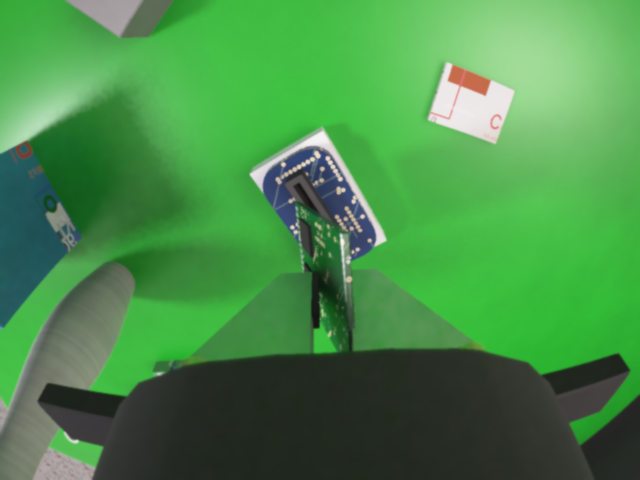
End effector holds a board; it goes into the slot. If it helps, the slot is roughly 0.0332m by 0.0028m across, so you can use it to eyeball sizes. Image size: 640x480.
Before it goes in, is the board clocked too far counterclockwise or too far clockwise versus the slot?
clockwise
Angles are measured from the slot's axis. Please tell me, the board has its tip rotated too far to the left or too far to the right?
Too far to the left.
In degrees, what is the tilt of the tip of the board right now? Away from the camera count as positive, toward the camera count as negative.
+18°
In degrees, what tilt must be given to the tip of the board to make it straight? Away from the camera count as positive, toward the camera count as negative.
-18°
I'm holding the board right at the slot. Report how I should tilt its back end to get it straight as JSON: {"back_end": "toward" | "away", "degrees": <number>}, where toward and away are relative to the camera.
{"back_end": "away", "degrees": 18}
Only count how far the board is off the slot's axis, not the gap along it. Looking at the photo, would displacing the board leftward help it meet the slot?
No
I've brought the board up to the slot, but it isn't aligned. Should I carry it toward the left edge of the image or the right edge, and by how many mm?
The right edge, 6 mm
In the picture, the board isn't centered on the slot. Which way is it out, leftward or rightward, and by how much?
Leftward, 6 mm
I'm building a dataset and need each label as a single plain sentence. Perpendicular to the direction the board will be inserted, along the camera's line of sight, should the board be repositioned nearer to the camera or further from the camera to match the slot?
It should be repositioned nearer to the camera.
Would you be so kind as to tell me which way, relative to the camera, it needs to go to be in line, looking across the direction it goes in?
Toward the camera
